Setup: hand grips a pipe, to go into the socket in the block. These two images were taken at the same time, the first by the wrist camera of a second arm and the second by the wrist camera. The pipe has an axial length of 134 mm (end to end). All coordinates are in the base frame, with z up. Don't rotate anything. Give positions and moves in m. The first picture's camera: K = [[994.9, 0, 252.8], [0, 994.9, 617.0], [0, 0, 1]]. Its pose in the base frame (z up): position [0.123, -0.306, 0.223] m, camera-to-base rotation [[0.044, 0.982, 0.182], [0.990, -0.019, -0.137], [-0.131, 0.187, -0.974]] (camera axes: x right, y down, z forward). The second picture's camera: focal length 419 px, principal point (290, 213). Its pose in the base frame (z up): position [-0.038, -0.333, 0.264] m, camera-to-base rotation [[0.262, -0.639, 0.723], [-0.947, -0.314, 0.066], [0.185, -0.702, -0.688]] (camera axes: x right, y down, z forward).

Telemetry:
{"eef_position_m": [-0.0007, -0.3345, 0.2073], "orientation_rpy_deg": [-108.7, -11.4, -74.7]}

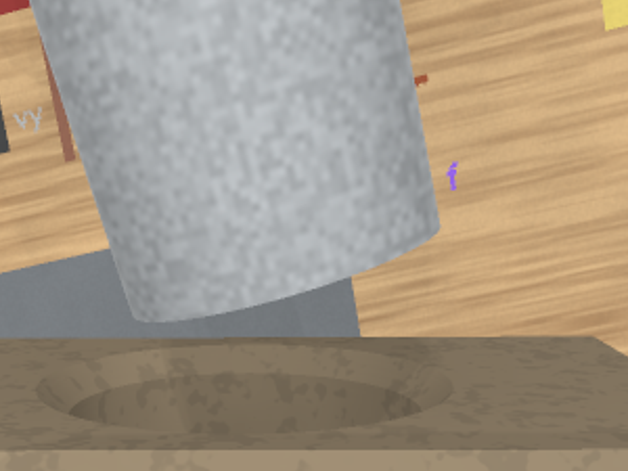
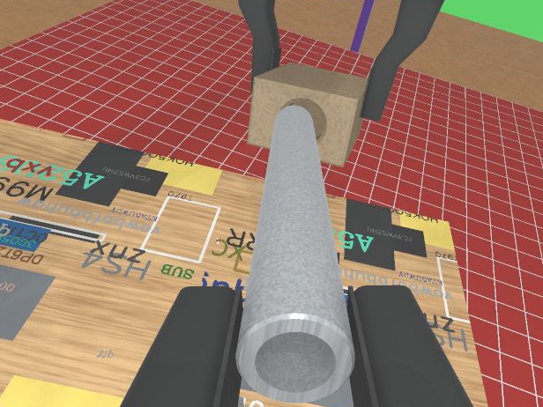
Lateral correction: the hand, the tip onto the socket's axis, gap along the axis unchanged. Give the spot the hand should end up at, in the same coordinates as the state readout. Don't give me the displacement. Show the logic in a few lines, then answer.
Now at [-0.0007, -0.3345, 0.2073]
Move by [-0.0003, -0.0021, -0.0006]
x: -0.0007 - 0.0003 = -0.0010
y: -0.3345 - 0.0021 = -0.3366
z: 0.2073 - 0.0006 = 0.2067
Answer: [-0.0010, -0.3366, 0.2067]

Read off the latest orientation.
[-108.7, -11.4, -74.7]

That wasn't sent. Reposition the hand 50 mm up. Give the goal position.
[-0.0007, -0.3345, 0.2573]
